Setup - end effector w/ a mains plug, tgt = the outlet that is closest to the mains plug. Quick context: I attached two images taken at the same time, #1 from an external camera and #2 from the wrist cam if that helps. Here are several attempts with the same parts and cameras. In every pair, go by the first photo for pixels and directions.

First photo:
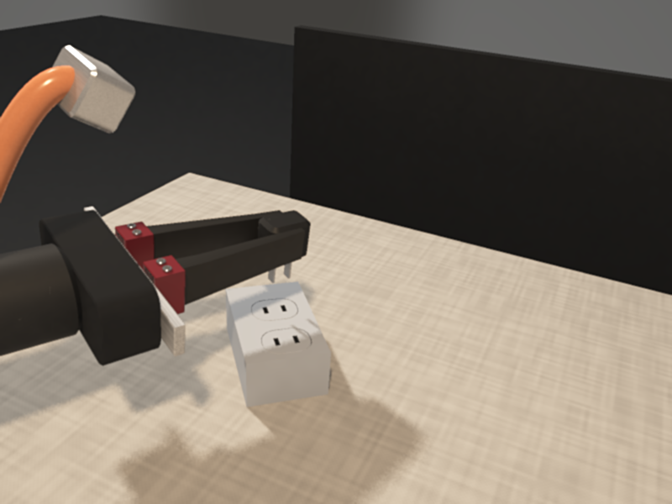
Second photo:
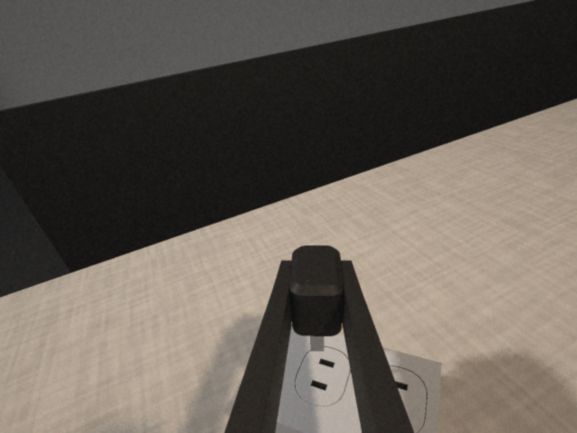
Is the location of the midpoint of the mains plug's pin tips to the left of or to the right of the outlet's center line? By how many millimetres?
right, 2.5 mm
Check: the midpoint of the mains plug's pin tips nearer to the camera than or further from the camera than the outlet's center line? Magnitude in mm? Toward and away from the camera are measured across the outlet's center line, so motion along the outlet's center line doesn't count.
further, 2.6 mm
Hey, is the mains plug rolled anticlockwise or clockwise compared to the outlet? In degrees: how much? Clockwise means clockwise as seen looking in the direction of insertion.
anticlockwise, 20 deg
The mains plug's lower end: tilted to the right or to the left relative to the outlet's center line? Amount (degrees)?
left, 4 deg

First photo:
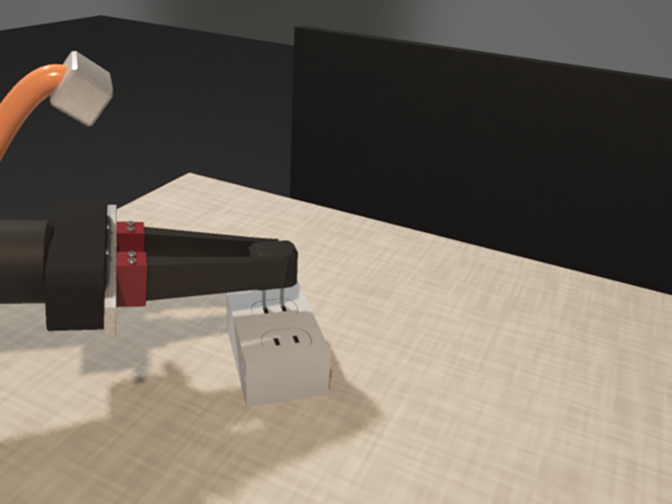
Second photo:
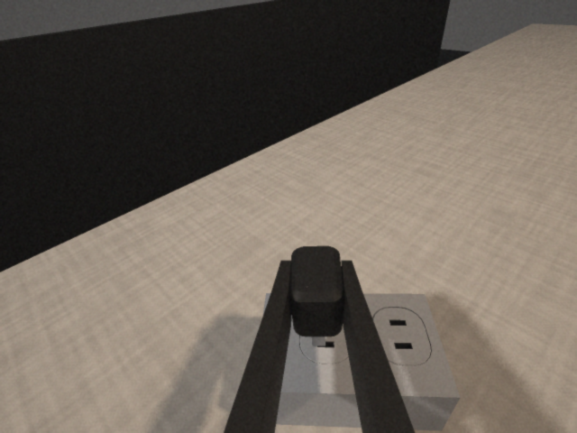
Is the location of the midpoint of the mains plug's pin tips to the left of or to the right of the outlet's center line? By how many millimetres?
left, 1.3 mm
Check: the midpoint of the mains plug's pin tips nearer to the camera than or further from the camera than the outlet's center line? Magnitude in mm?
further, 3.2 mm
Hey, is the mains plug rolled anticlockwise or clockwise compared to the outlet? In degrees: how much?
0 deg
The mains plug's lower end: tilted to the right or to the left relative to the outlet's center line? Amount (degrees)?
0 deg

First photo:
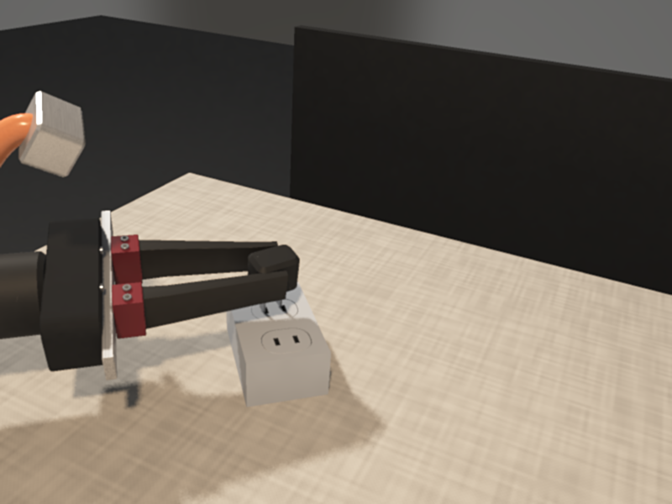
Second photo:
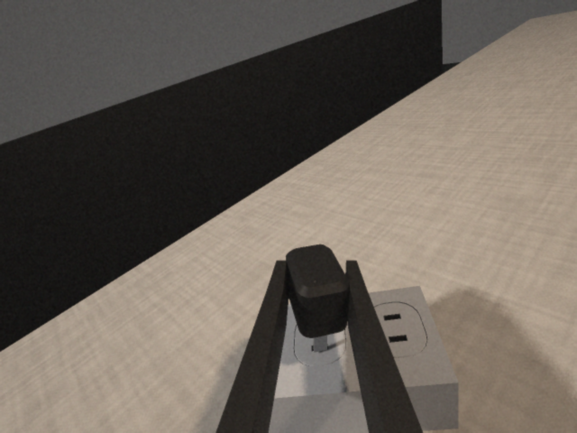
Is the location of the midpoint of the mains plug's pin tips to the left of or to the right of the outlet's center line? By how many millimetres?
left, 2.9 mm
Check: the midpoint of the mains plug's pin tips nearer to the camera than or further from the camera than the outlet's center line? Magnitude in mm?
further, 0.5 mm
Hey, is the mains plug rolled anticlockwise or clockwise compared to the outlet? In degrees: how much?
anticlockwise, 16 deg
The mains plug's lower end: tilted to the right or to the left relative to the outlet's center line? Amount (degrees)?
left, 3 deg

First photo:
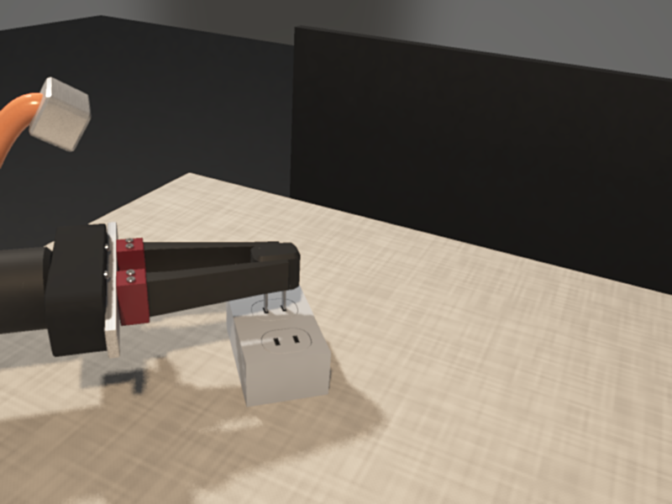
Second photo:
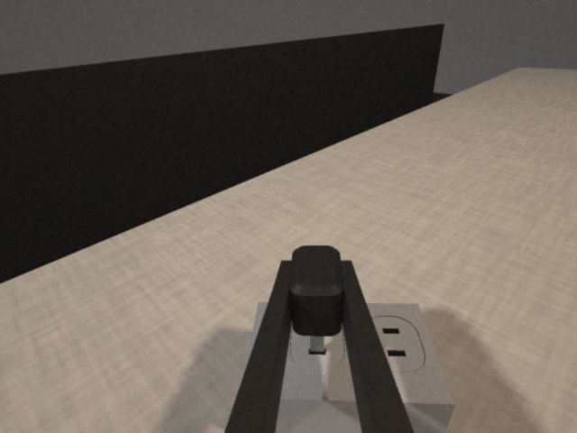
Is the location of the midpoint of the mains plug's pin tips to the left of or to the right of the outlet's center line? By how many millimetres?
0.0 mm
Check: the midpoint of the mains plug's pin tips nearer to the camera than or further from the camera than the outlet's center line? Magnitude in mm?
0.0 mm
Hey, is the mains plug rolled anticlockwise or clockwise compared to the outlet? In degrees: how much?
0 deg
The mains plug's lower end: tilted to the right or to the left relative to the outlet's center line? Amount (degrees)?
0 deg

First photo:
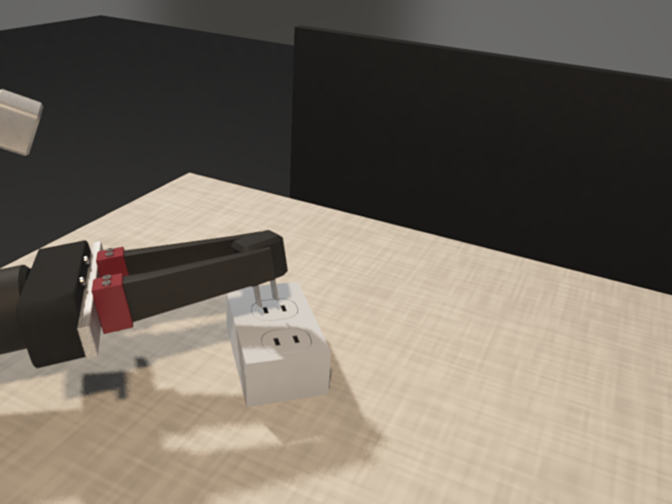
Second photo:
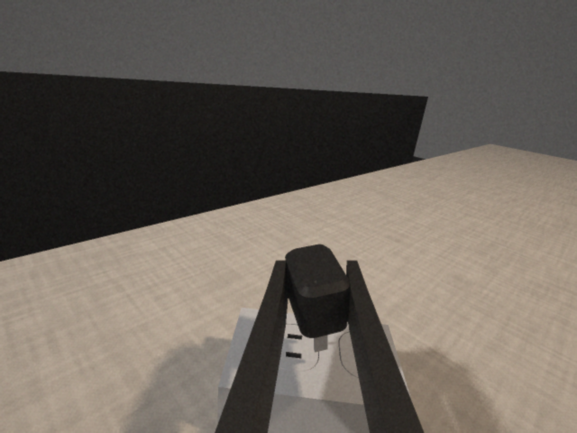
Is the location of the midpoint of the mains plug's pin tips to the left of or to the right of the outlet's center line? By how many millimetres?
left, 4.9 mm
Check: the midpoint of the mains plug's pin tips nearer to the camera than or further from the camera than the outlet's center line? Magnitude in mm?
nearer, 11.2 mm
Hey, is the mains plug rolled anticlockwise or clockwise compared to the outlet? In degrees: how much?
anticlockwise, 18 deg
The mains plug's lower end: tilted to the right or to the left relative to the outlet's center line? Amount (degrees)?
right, 9 deg
